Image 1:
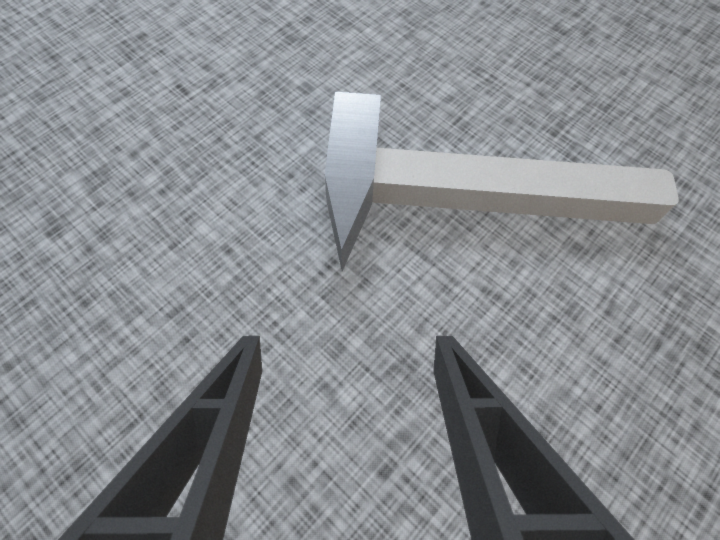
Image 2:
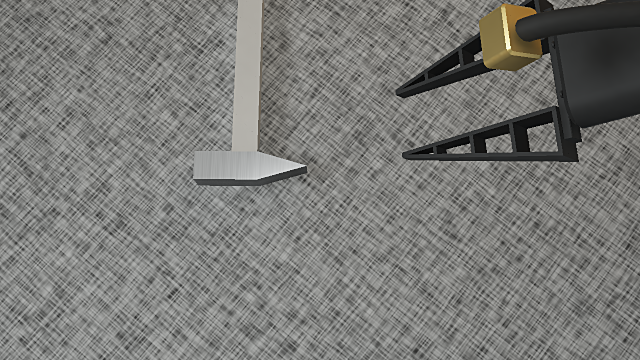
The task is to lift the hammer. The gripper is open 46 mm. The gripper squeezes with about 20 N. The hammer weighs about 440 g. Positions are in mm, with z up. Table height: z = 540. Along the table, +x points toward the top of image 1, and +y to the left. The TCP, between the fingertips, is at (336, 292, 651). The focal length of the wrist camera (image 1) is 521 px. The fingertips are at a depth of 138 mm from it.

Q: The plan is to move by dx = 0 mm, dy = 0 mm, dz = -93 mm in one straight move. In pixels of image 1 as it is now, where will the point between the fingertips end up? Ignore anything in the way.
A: (348, 418)

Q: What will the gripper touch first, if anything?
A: Nothing

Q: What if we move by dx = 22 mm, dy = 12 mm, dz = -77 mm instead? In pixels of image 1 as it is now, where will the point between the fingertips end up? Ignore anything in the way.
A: (320, 357)

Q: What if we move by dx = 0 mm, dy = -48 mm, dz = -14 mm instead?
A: (513, 369)

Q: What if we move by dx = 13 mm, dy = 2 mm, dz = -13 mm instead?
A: (343, 322)

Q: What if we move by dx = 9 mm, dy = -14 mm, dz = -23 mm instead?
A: (393, 347)

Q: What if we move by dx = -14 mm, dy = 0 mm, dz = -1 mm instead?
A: (347, 409)

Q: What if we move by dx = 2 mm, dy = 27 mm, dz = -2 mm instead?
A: (249, 347)
